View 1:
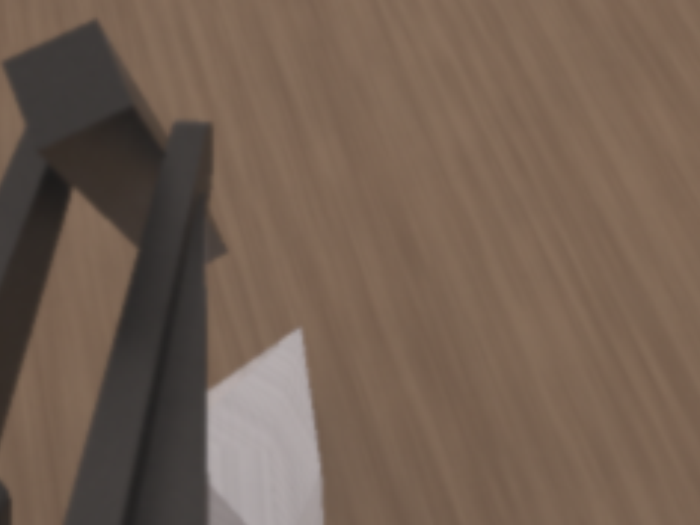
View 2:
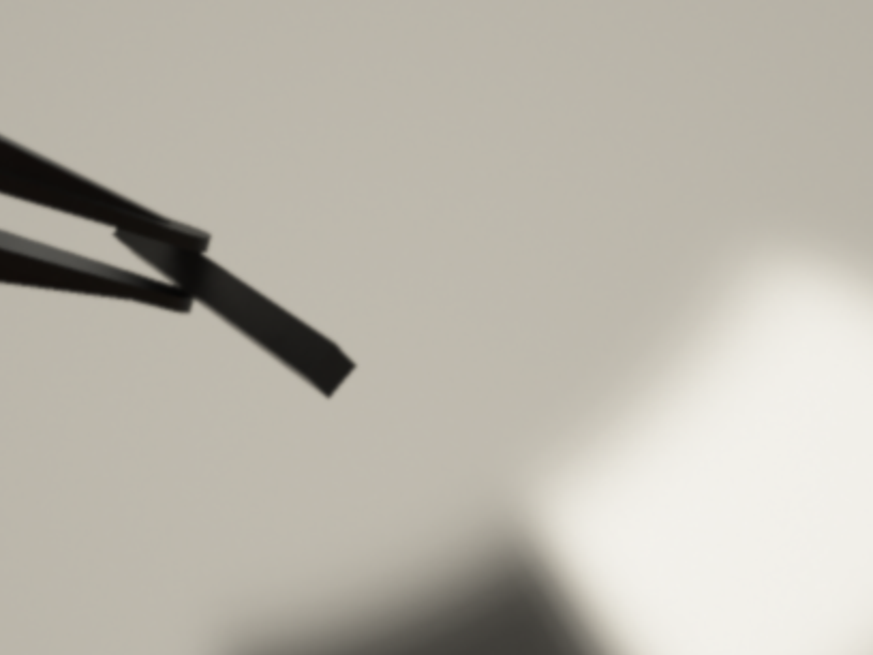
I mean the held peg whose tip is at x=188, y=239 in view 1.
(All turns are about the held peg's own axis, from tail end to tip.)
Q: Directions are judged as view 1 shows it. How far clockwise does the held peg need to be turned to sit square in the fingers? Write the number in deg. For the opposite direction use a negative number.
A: 29
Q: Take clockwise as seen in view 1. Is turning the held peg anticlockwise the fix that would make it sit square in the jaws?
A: no
